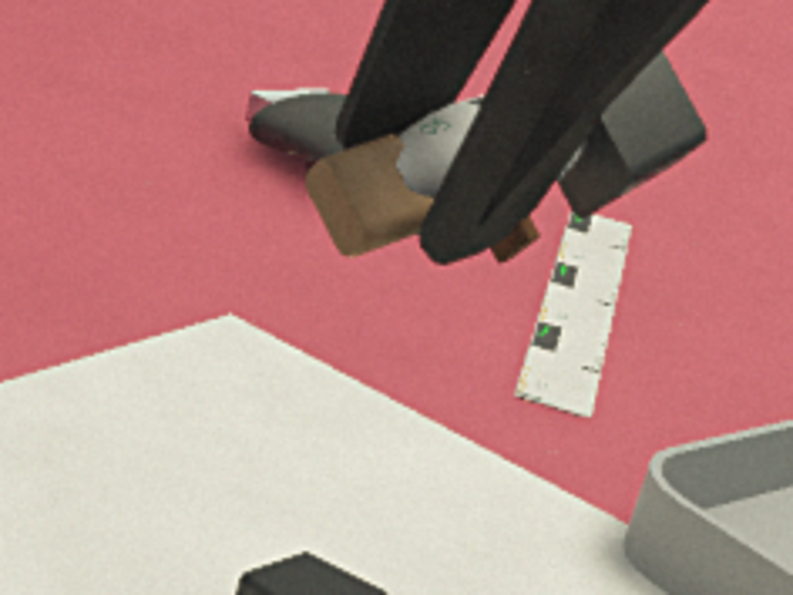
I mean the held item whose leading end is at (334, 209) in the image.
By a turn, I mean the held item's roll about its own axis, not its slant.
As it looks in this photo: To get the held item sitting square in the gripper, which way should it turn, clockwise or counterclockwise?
counterclockwise
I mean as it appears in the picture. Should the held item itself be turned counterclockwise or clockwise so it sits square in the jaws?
counterclockwise
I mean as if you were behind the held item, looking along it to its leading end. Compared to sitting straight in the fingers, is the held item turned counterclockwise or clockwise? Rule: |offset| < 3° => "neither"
counterclockwise
